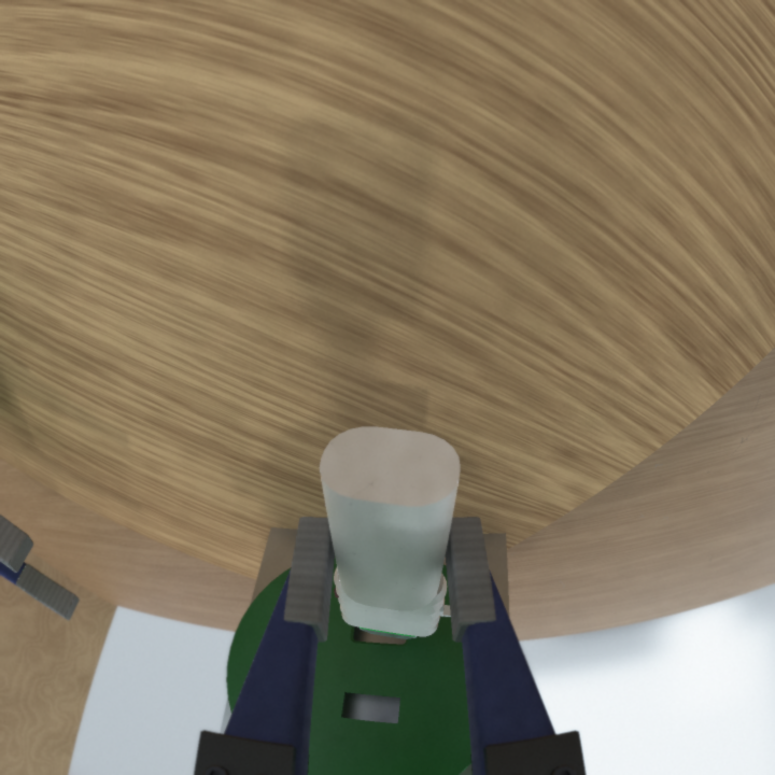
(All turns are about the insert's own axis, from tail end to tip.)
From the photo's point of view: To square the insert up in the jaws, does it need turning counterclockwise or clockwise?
Counterclockwise
